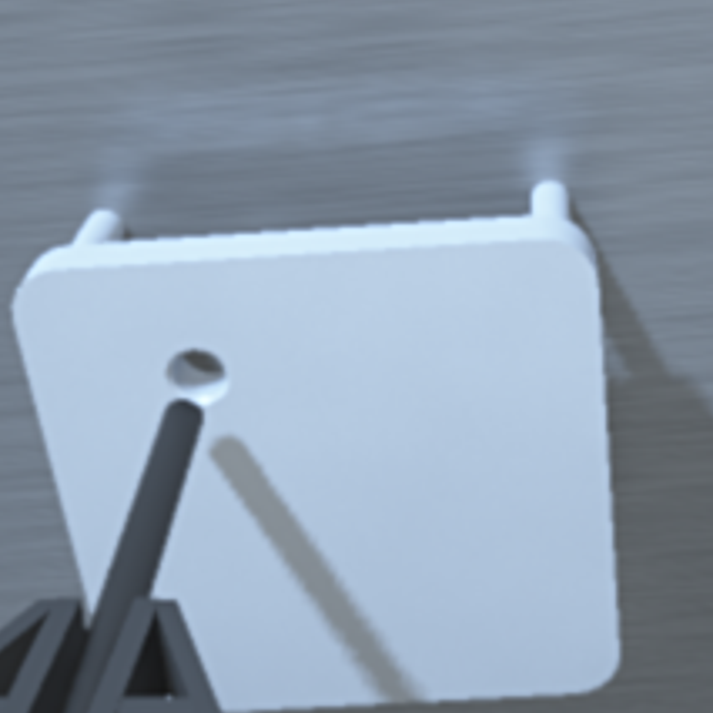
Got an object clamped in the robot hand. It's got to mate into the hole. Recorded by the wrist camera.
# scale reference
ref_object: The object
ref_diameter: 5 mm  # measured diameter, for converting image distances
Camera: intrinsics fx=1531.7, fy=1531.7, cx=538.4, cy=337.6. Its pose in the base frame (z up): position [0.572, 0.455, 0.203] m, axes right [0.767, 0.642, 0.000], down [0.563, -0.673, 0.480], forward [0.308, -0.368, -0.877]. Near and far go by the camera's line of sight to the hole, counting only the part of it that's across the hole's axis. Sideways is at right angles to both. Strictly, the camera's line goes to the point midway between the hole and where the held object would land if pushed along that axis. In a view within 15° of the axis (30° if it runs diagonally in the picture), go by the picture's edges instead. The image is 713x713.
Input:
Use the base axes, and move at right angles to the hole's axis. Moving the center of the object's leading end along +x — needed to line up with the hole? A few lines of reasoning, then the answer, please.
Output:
Move right ≈ -0.2 mm, along [0.96, 0.28, 0.00]
Move farther from the camera ≈ -3.3 mm, along [0.28, -0.96, 0.00]
x: -0.2 × 0.96 + -3.3 × 0.28 = -1.1 mm
Answer: no
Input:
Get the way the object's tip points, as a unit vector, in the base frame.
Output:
[-0.02, -0.02, -1.00]
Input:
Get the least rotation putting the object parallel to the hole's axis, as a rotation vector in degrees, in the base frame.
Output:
[1, -1, 0]
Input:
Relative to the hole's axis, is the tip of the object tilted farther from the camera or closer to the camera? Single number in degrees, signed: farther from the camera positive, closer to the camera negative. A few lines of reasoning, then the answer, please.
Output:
Tip at (184, 415)
50 mm back along its center line: (92, 695)
If it were straight, that would be at (75, 696)
The difference has a component of 5.3 px closer to the camera
At about 8.03 px/mm, that's 5.3 / 8.03 = 0.7 mm
Its back end leans asin(0.7 / 50) = 1° that way, so its tip points farther from the camera
Answer: 1
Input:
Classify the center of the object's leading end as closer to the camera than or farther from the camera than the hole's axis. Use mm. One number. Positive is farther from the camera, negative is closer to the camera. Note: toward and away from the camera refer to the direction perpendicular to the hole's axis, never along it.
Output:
3.3
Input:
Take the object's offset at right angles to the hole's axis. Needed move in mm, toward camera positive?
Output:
3.3 mm
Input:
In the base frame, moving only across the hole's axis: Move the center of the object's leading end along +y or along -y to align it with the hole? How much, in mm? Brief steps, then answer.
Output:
Move right ≈ -0.2 mm, along [0.96, 0.28, 0.00]
Move farther from the camera ≈ -3.3 mm, along [0.28, -0.96, 0.00]
y: -0.2 × 0.28 + -3.3 × -0.96 = 3.1 mm
Answer: 3.1 mm +y
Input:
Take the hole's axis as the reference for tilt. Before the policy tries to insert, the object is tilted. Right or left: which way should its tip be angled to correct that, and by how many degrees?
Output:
Right, 2 degrees
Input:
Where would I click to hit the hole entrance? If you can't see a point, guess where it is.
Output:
(197, 376)
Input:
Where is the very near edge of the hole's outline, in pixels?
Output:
(206, 355)
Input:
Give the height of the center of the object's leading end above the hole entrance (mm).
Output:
4.3
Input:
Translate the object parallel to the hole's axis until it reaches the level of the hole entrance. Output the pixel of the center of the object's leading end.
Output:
(191, 397)
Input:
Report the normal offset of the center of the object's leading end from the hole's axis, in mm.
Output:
3.3
